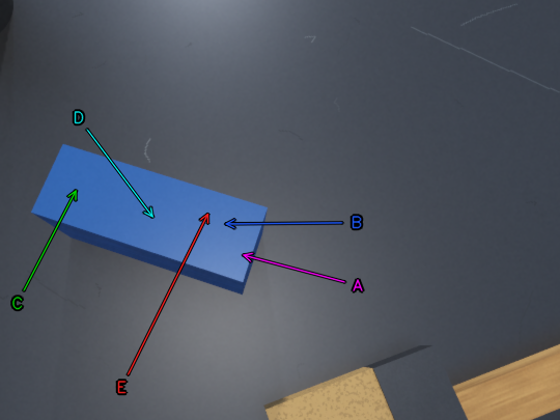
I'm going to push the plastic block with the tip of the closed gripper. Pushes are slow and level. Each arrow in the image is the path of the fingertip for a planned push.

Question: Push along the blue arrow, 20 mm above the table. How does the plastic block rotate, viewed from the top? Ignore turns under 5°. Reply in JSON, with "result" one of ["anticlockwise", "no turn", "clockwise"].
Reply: {"result": "no turn"}
